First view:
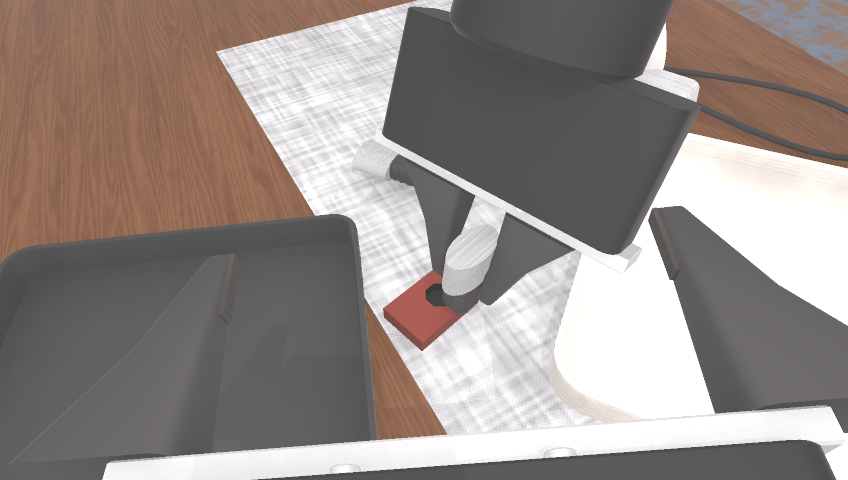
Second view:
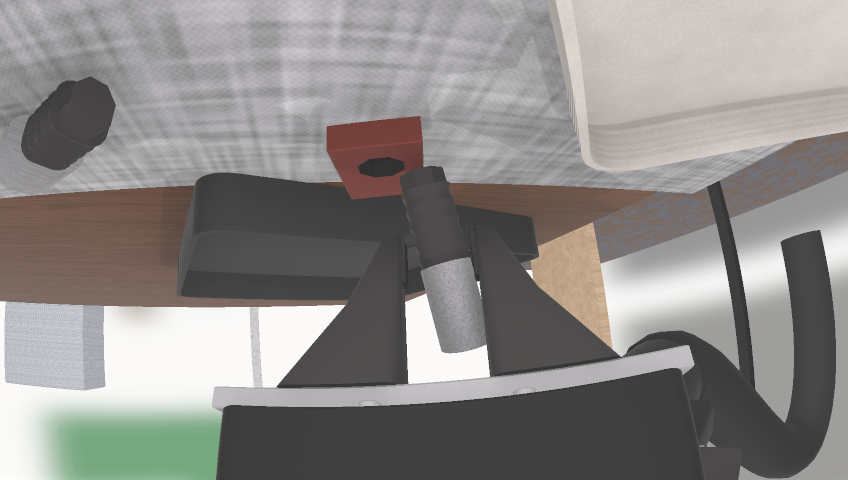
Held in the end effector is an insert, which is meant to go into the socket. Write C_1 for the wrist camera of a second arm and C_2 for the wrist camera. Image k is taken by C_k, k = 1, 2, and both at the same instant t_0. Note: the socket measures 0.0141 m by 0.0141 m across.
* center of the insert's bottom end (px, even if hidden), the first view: (460, 301)
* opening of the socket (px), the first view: (439, 294)
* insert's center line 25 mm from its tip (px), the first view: (465, 277)
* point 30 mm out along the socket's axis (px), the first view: (441, 255)
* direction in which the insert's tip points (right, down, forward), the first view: [-0.03, 0.51, 0.86]
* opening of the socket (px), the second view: (381, 167)
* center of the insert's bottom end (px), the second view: (420, 174)
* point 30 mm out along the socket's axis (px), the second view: (388, 262)
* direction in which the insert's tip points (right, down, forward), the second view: [-0.25, -0.96, 0.13]
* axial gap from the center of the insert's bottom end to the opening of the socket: 4.3 mm
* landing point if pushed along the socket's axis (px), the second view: (419, 161)
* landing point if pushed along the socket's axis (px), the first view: (460, 306)
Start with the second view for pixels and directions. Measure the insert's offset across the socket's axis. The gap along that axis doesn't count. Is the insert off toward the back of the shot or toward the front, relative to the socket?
Toward the front
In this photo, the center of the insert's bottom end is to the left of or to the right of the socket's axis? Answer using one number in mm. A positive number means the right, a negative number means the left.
11.7
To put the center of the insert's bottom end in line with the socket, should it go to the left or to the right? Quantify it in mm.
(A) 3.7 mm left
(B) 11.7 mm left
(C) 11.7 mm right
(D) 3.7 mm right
B
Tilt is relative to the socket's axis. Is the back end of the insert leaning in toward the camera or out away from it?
away
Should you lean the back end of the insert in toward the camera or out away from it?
toward
